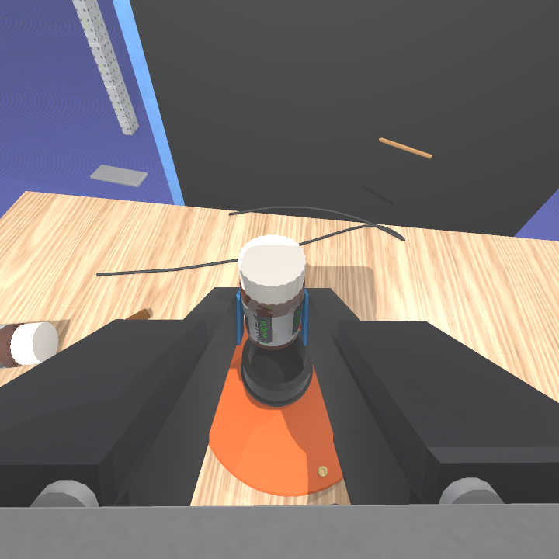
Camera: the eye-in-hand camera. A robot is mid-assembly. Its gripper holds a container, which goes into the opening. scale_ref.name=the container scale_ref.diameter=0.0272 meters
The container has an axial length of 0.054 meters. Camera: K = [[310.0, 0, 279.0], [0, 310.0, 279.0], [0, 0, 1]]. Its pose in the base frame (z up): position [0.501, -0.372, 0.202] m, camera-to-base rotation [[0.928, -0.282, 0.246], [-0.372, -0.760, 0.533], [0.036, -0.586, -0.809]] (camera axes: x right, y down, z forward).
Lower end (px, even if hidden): (272, 327)
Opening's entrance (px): (277, 354)
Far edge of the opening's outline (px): (279, 328)
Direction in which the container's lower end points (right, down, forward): [-0.01, 0.60, 0.80]
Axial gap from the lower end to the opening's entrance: 23.5 mm
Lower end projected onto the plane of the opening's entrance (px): (272, 345)
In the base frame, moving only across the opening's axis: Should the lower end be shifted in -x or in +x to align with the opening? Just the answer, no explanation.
+x
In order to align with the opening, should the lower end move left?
No
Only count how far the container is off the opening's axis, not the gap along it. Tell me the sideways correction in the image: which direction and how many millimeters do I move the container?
Right, 3.7 mm
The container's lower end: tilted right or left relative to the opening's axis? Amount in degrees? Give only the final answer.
1 deg right
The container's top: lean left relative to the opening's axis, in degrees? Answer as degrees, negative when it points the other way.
1
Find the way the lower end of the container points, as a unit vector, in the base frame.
[0.02, -0.03, -1.00]
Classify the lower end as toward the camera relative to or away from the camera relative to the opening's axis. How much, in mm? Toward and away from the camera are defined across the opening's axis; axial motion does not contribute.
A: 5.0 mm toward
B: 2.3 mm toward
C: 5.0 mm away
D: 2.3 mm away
C
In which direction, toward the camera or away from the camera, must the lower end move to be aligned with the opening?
Toward
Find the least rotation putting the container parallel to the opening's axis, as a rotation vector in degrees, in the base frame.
[2, 1, 0]
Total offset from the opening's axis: 6.2 mm
